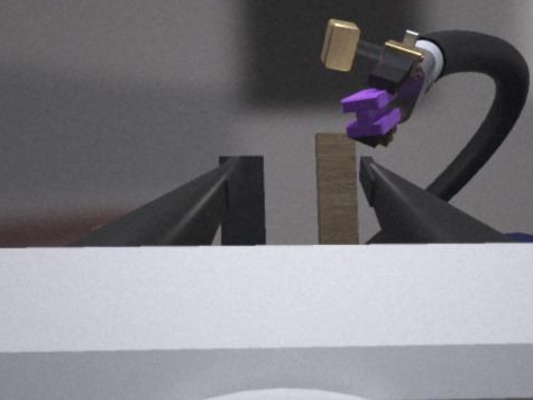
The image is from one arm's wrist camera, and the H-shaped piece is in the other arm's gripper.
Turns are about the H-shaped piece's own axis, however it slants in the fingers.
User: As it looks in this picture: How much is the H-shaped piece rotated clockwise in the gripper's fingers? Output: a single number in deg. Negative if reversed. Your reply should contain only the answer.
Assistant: -28
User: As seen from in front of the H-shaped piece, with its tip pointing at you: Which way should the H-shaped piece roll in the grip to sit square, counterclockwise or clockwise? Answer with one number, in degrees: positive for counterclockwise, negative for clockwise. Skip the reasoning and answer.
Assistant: -28
